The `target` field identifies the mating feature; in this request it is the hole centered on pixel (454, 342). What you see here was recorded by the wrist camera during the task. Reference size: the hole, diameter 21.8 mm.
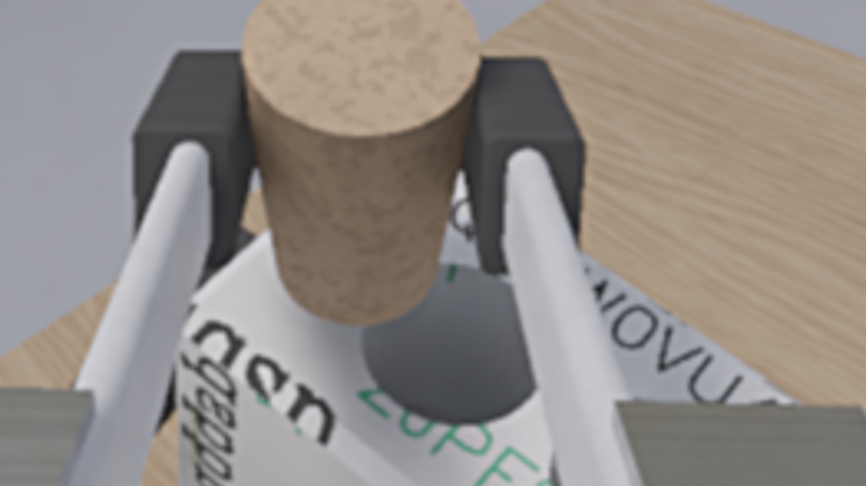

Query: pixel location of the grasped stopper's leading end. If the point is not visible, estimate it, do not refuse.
[356, 256]
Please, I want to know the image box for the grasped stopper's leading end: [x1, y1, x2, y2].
[275, 192, 438, 325]
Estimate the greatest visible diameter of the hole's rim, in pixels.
191
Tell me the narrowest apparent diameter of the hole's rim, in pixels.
161
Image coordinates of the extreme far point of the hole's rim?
[468, 265]
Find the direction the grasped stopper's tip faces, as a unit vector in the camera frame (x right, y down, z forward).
[-0.01, 0.61, 0.79]
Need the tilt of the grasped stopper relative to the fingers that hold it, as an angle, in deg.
56
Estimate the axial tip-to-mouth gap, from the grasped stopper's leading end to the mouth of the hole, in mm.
7.2
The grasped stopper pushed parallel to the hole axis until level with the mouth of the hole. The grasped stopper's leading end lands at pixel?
[351, 291]
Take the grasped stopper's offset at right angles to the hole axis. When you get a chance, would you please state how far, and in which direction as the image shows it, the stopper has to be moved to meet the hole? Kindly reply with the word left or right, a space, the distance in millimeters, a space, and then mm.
right 12.9 mm
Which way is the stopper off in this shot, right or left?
It's off to the left.
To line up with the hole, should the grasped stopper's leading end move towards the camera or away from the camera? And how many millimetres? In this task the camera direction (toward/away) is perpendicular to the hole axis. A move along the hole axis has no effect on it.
3.7 mm towards
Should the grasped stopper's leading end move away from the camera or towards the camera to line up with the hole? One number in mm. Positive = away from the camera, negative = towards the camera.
-3.7
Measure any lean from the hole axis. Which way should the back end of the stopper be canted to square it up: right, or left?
It should be canted right.
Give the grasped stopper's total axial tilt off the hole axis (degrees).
4
